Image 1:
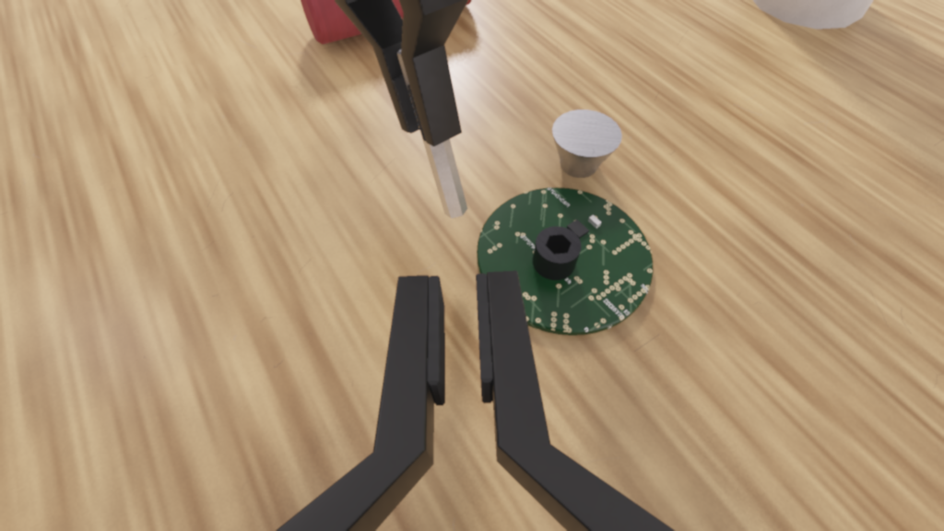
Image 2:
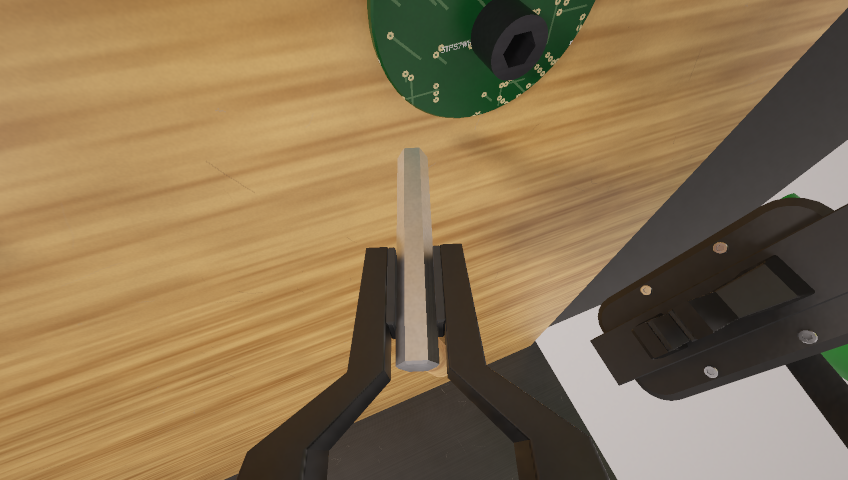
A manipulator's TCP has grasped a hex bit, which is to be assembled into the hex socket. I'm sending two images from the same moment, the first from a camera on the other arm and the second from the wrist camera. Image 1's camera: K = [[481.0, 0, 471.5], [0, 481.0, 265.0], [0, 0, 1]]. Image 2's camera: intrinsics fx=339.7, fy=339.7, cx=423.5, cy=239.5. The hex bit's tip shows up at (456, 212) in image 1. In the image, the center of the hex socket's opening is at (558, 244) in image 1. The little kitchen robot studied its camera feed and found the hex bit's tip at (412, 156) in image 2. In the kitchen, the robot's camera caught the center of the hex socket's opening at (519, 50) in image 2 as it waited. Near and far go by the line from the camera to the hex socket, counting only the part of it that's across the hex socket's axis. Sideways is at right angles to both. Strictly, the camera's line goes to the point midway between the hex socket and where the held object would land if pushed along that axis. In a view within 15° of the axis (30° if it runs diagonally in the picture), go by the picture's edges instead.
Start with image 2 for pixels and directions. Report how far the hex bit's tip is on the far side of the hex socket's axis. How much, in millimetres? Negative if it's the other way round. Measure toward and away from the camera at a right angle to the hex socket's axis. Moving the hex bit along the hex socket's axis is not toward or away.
1
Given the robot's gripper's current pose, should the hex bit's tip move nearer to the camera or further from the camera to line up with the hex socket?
Nearer
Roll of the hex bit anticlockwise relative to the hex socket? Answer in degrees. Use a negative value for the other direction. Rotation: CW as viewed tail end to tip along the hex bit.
0
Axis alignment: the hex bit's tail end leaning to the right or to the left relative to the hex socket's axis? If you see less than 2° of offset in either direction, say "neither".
Left
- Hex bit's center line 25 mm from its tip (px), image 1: (439, 149)
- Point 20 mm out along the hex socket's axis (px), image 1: (568, 206)
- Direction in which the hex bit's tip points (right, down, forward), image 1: [0.21, 0.75, 0.63]
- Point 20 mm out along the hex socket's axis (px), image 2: (567, 94)
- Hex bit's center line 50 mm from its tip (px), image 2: (416, 332)
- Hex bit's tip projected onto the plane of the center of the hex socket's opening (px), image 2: (409, 151)
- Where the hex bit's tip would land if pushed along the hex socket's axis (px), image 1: (456, 216)
